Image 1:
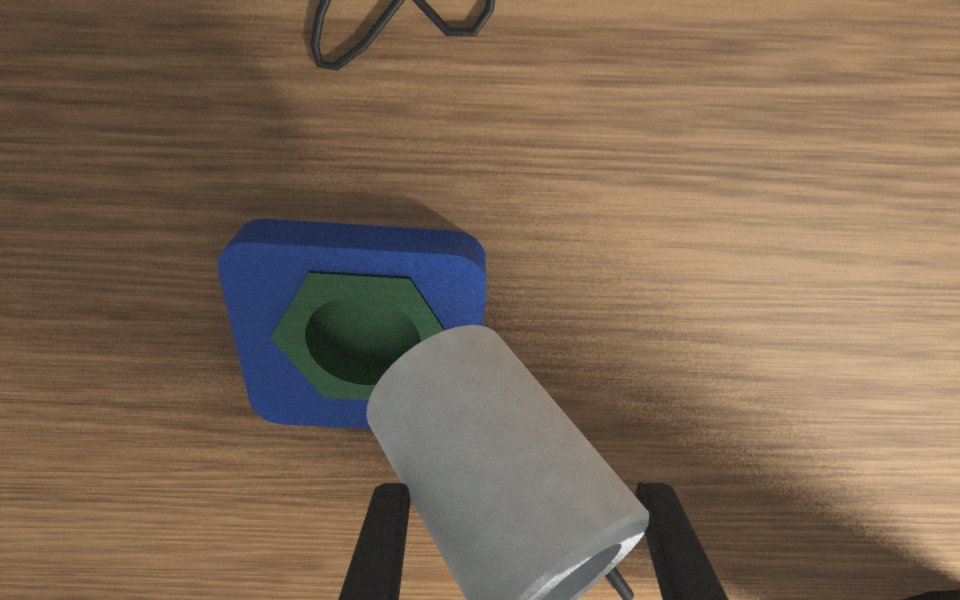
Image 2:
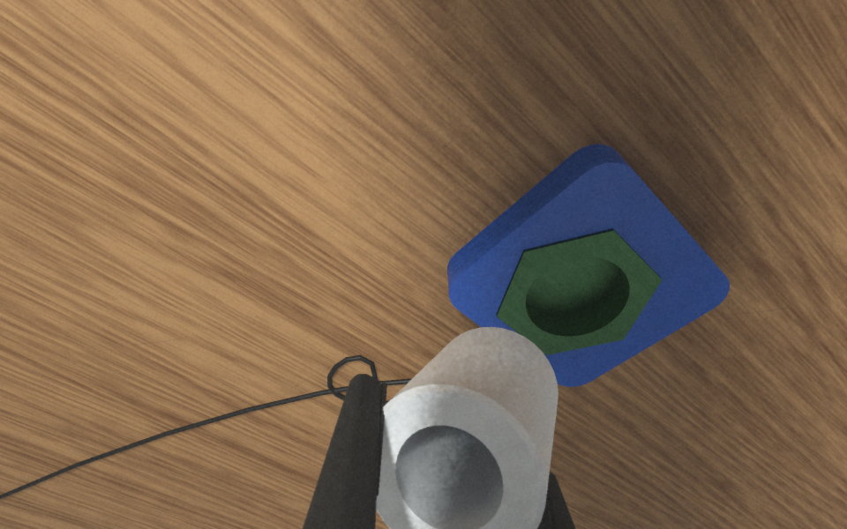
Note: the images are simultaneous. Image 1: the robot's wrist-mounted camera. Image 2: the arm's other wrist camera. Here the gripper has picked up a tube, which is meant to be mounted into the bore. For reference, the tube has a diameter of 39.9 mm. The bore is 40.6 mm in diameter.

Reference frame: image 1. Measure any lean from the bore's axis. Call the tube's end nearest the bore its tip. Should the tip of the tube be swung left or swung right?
It should be swung right.
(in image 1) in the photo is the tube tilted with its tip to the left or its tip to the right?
left
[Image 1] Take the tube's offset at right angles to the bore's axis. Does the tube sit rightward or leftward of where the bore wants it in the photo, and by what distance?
Rightward, 24 mm
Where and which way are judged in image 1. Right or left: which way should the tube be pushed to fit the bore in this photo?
It should be pushed to the left.
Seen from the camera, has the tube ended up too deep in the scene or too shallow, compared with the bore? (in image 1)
Too shallow
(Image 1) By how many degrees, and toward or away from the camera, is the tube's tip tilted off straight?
3 degrees, toward the camera.
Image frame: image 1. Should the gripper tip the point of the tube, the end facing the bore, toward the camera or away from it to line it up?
Away from it
